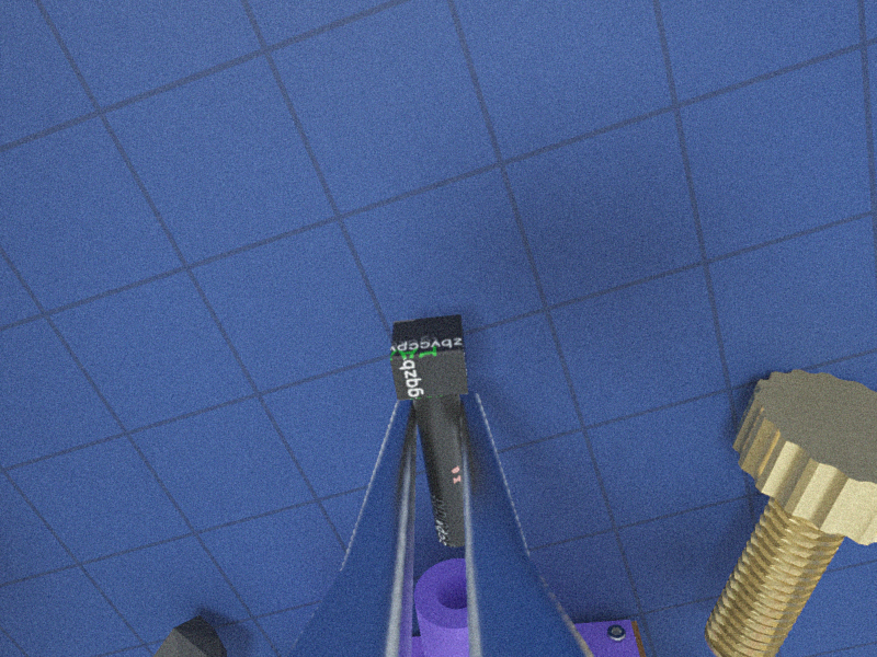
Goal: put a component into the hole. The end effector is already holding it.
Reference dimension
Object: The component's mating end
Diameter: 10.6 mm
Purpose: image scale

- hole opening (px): [457, 591]
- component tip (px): [456, 531]
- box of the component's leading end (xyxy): [436, 516, 477, 547]
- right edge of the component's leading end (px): [477, 528]
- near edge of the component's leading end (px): [459, 546]
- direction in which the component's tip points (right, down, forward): [0.12, 0.84, 0.52]
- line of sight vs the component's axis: 44 degrees
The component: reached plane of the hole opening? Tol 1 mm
no
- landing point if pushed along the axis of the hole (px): [466, 596]
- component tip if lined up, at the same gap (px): [448, 527]
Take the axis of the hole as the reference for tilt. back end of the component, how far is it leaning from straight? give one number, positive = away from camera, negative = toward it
-2°
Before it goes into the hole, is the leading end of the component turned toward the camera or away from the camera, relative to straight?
away
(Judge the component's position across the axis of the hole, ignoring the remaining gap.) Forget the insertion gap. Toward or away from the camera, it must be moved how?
Away from the camera
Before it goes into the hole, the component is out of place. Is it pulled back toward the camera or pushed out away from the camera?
Pulled back
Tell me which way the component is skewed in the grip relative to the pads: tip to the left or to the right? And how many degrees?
right, 1 degree
